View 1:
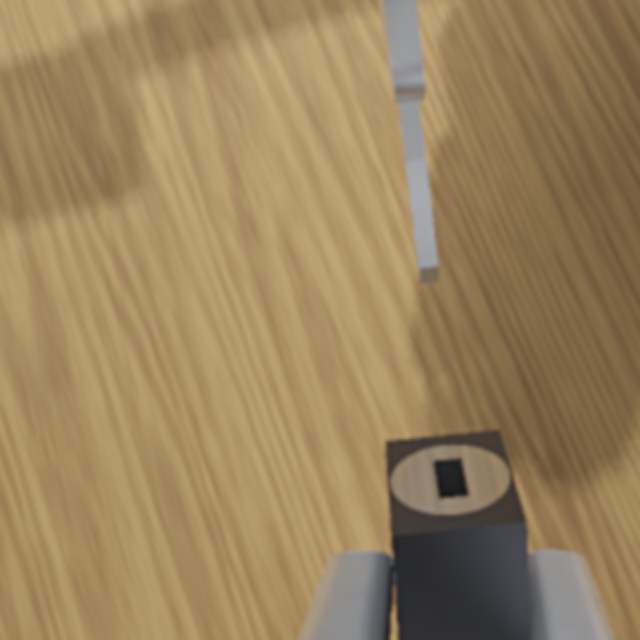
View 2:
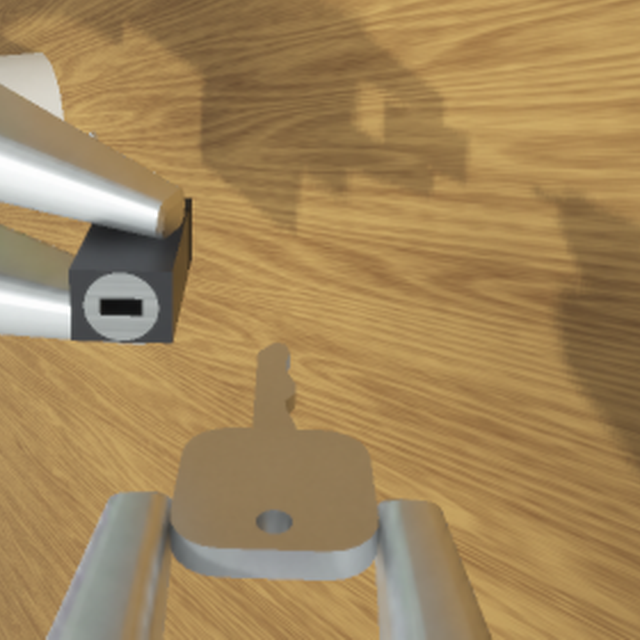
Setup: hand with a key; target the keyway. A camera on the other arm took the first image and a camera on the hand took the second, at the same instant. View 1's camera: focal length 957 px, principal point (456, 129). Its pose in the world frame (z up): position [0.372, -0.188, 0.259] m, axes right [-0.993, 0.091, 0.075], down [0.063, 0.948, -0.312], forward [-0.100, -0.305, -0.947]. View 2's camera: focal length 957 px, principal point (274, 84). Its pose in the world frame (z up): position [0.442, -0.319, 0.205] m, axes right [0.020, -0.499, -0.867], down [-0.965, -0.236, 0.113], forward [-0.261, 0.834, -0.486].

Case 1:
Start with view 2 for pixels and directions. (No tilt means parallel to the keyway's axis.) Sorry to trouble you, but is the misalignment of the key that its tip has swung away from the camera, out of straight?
Yes
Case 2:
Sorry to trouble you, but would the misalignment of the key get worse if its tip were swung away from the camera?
Yes
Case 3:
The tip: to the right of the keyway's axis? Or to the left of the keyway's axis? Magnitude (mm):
26 mm right
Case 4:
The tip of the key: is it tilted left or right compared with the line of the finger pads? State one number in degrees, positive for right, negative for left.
0.2
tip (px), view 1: (429, 280)
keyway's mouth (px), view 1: (450, 478)
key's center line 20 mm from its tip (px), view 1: (410, 127)
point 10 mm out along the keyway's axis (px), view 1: (446, 389)
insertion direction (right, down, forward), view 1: [0.04, 0.97, 0.22]
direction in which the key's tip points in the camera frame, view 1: [0.10, 0.97, 0.23]
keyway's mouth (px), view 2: (121, 307)
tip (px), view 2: (279, 350)
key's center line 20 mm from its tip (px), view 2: (277, 422)
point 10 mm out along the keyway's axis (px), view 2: (110, 338)
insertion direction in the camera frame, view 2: [0.02, -0.26, 0.97]
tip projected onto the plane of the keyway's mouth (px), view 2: (279, 313)
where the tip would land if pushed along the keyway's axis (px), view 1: (433, 362)
